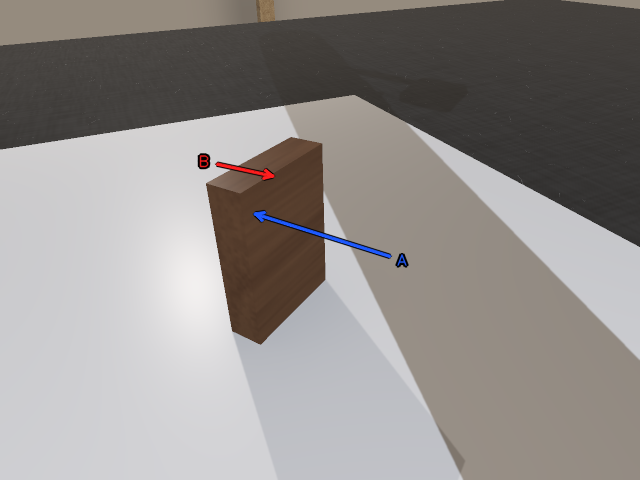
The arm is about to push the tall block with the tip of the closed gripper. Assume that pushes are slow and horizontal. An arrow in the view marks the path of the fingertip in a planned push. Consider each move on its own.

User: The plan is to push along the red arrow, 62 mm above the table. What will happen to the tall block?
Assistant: It starts to tip over.

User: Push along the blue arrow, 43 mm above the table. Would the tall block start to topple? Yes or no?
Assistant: Yes
